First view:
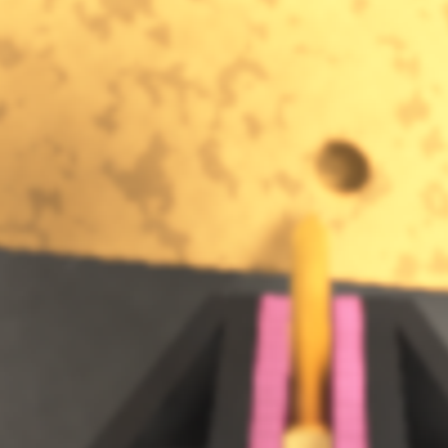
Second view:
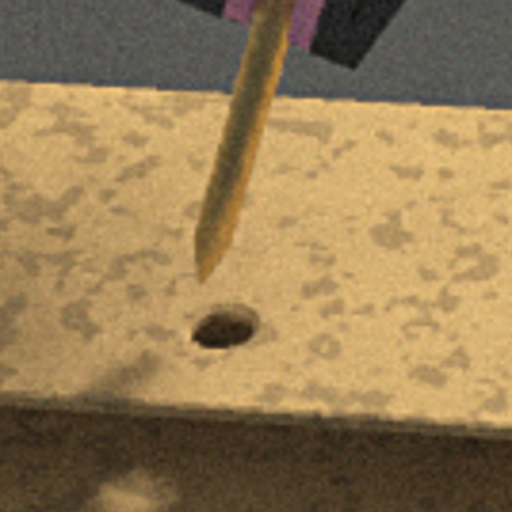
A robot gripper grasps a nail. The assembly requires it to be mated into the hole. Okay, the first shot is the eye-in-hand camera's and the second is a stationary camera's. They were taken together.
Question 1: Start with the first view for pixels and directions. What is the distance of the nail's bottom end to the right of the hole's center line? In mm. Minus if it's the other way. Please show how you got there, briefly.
Tip at [312, 214], hole at [339, 171]
Gap along the axis ≈ 7.1 mm
Pushed straight in, it lands at [333, 191]
Its miss has a component of 6.1 px to the left
Scale that way ≈ 8.46 px/mm
Offset = 6.1 / 8.46 = 0.7 mm
Answer: -0.7
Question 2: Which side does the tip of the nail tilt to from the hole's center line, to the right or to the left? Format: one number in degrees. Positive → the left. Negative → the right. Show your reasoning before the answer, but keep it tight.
Tip at [312, 214]
30 mm back along its center line: [309, 342]
If it were straight, that would be at [204, 331]
The difference has a component of 100.4 px to the right
At about 10.17 px/mm, that's 100.4 / 10.17 = 9.9 mm
Its back end leans asin(9.9 / 30) = 19° that way, so its tip points to the left
Answer: 19
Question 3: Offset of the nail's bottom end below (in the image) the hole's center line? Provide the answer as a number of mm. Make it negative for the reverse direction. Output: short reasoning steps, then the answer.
Tip at [312, 214], hole at [339, 171]
Gap along the axis ≈ 7.1 mm
Pushed straight in, it lands at [333, 191]
Its miss has a component of 21.2 px toward the bottom of the picture
Scale that way ≈ 8.34 px/mm
Offset = 21.2 / 8.34 = 2.5 mm
Answer: 2.5
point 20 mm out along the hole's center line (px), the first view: [276, 238]
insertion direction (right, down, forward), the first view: [0.33, -0.47, 0.82]
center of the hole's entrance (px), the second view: [221, 325]
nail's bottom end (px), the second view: [200, 283]
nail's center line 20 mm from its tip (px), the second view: [242, 132]
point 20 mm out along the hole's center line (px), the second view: [199, 162]
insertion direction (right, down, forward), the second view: [0.00, 0.69, 0.72]
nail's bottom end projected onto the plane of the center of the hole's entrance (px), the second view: [208, 339]
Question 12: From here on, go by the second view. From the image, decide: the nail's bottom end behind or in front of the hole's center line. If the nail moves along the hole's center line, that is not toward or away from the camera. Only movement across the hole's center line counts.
in front
